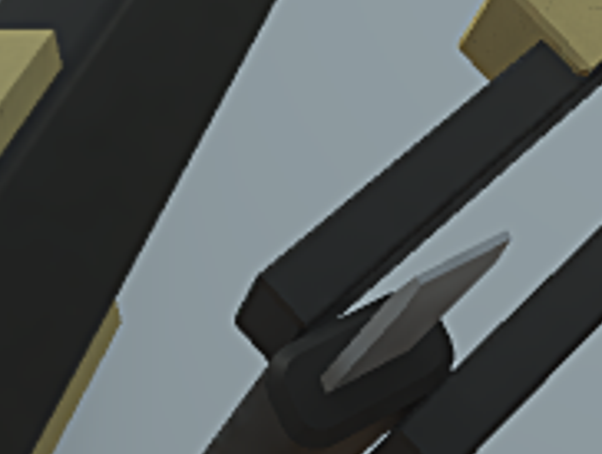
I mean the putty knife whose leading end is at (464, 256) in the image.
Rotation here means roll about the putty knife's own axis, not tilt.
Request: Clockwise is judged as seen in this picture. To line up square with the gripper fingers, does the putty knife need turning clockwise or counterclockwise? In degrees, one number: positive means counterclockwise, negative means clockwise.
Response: +15
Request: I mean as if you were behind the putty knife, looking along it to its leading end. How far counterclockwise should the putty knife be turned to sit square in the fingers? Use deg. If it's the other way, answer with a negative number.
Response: -15
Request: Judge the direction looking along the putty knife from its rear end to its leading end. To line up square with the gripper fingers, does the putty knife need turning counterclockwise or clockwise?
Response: clockwise
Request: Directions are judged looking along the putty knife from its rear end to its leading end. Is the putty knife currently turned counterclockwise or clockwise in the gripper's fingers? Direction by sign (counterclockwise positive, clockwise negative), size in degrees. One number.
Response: +15
